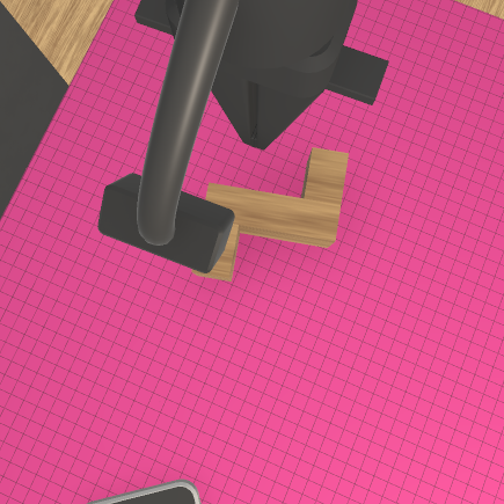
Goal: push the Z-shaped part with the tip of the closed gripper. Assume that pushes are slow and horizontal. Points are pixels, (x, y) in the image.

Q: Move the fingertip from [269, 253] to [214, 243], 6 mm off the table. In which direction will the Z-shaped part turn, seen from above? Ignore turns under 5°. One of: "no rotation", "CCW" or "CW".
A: CW

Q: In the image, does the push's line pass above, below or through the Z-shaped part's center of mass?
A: Below it

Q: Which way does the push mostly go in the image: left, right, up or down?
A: left
